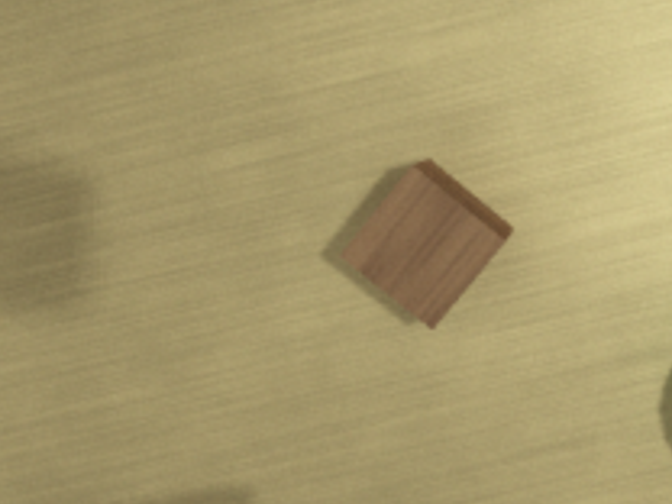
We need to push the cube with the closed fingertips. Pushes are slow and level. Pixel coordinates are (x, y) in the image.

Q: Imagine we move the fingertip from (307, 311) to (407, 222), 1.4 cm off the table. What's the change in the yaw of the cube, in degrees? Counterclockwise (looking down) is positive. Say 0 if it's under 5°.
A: -37
